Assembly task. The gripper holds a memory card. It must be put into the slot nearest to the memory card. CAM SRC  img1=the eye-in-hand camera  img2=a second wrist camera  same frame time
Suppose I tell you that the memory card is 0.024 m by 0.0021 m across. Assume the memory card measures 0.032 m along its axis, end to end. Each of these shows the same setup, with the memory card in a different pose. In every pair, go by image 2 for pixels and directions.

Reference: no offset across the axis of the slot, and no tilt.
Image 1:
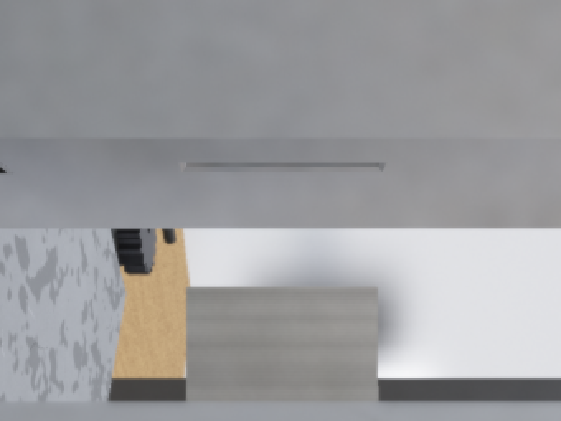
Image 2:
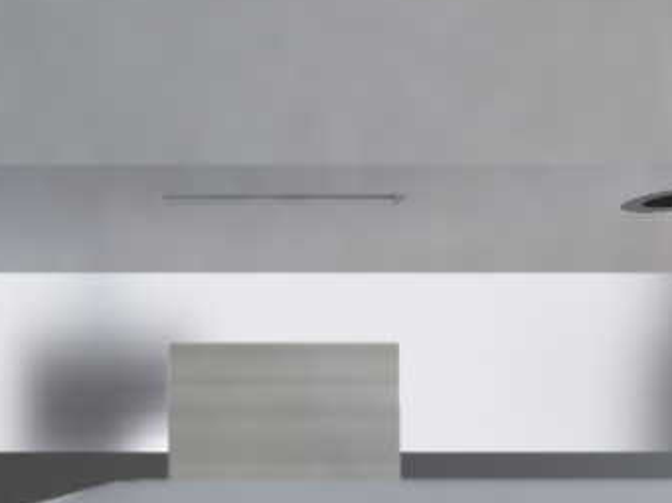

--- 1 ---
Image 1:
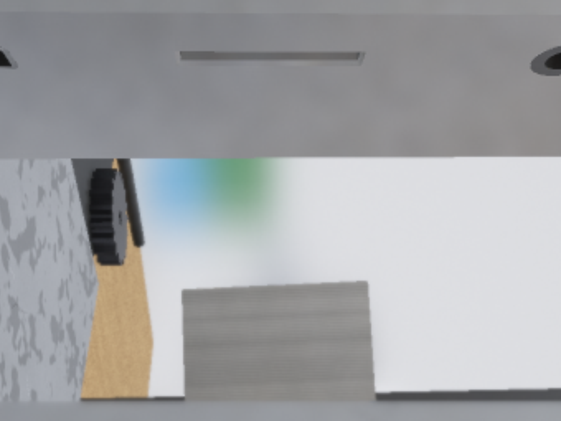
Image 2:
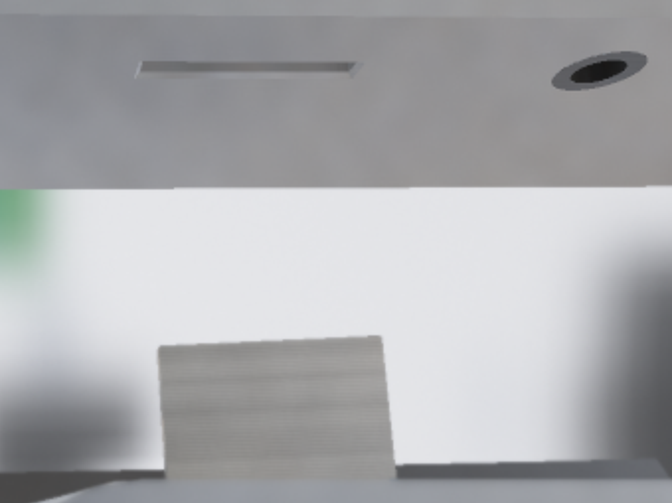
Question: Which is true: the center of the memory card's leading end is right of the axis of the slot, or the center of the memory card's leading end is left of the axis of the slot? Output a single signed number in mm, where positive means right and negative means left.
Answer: +0.9
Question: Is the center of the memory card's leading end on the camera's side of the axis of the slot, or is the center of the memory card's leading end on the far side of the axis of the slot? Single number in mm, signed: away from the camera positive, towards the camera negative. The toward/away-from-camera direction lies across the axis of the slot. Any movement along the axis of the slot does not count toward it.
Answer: -3.8
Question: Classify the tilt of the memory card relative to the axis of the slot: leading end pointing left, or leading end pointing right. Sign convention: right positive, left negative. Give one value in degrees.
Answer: -2.2
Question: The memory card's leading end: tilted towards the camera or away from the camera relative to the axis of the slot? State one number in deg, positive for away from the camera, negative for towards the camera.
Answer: +2.9
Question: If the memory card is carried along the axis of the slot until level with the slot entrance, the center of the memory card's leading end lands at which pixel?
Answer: [255, 53]

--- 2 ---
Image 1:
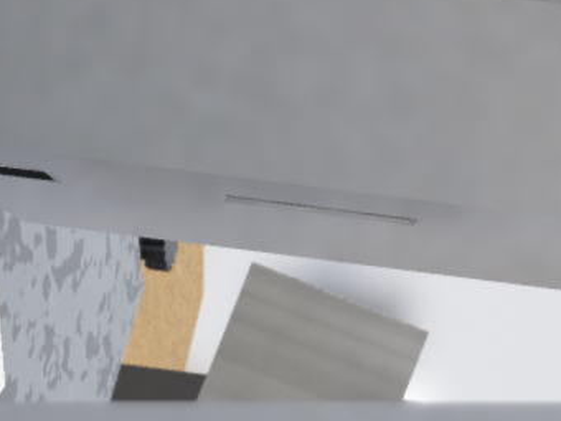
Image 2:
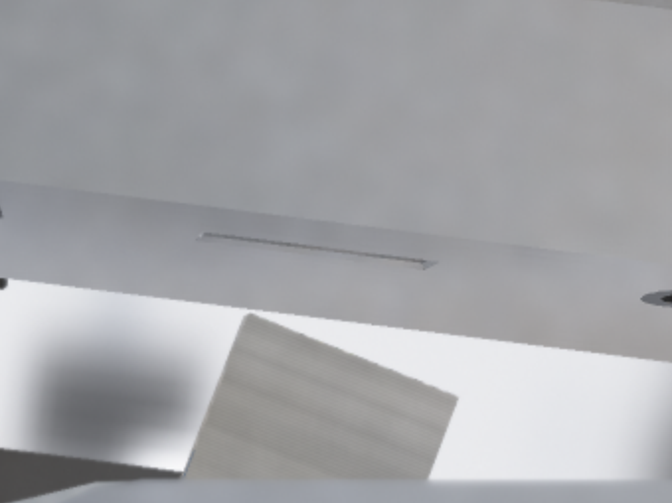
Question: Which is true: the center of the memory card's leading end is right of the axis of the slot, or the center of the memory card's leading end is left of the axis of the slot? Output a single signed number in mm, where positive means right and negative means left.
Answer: +4.9
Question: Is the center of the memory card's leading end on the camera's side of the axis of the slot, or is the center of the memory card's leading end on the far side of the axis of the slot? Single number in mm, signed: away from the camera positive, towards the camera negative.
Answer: -2.4
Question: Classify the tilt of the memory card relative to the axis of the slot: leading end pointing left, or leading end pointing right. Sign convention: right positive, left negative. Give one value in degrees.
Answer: +13.6
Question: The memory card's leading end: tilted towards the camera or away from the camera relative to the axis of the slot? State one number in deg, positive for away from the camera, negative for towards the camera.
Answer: +4.4
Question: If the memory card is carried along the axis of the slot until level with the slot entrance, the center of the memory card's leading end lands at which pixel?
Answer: [363, 248]
